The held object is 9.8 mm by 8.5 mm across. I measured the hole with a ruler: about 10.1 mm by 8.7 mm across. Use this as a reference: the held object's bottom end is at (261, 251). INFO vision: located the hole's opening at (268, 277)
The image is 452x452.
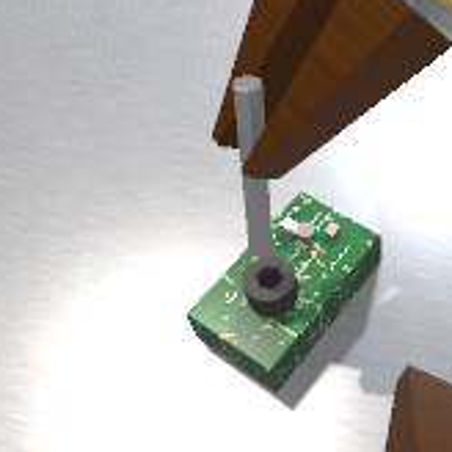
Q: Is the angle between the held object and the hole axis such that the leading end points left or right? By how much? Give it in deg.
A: Left, 7 deg

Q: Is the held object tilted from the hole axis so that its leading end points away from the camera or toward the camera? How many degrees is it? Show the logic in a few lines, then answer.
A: Leading end at (261, 251)
50 mm back along its center line: (252, 139)
If it were straight, that would be at (237, 163)
The difference has a component of 23.4 px away from the camera
At about 2.41 px/mm, that's 23.4 / 2.41 = 9.7 mm
Its tail end leans asin(9.7 / 50) = 11° that way, so its leading end points toward the camera
So: Toward, 11 deg

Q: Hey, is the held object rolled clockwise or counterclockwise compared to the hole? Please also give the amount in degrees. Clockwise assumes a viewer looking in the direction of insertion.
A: Can't tell exactly from this view: probably between 31 deg clockwise and 1 deg clockwise. A closer look or another angle would help.
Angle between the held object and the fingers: 37 deg
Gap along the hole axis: 15.2 mm
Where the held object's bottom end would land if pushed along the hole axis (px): (266, 272)
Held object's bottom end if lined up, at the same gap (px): (263, 256)
